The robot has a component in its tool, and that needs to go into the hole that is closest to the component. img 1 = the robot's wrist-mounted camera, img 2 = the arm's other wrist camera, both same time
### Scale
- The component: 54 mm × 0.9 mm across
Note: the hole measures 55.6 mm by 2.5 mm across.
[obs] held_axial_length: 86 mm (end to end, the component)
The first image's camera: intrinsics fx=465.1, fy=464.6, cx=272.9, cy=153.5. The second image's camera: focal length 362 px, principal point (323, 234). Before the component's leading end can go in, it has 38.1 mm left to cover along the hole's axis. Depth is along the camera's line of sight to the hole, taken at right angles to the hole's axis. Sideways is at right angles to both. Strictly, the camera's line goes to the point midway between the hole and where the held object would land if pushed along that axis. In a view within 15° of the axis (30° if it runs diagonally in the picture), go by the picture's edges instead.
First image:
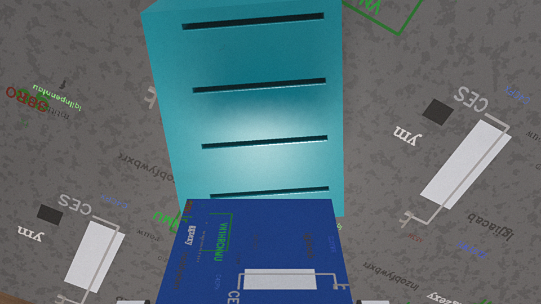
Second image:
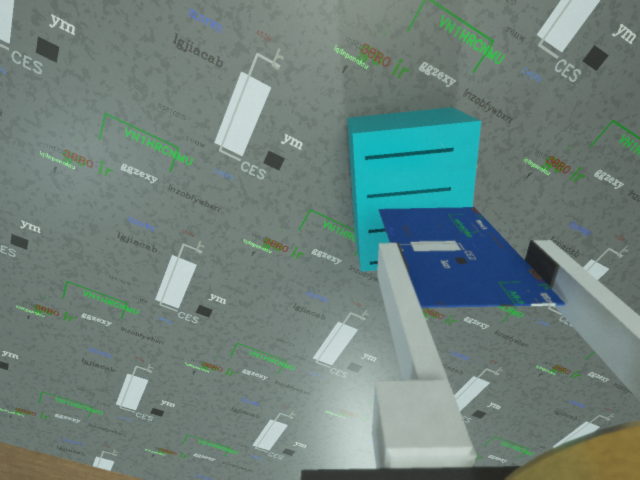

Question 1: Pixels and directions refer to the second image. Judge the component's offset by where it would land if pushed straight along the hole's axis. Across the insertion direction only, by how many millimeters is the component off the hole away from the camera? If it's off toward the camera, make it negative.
-3.7 mm

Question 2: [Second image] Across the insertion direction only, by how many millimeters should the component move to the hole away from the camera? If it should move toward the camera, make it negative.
+3.7 mm

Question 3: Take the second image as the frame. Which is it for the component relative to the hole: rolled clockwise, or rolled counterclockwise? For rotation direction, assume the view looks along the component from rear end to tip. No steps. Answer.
Clockwise

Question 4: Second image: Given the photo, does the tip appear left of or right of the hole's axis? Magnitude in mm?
4.1 mm right

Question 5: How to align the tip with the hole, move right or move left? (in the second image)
Left
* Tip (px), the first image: (259, 199)
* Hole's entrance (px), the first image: (264, 142)
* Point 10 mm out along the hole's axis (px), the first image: (264, 152)
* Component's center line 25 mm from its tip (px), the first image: (257, 240)
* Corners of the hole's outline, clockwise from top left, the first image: (201, 144), (327, 135), (327, 140), (202, 149)
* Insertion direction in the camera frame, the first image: [0.00, -0.46, 0.89]
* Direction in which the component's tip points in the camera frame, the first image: [0.00, -0.46, 0.89]
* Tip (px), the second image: (426, 208)
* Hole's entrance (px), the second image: (408, 192)
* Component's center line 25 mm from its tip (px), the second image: (439, 228)
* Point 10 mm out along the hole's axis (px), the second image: (412, 198)
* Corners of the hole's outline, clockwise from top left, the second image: (366, 194), (451, 187), (450, 190), (366, 198)
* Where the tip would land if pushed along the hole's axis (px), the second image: (411, 185)
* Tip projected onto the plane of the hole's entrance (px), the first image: (261, 153)

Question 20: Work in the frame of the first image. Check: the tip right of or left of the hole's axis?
Left

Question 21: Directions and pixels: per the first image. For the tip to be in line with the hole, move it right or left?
Right
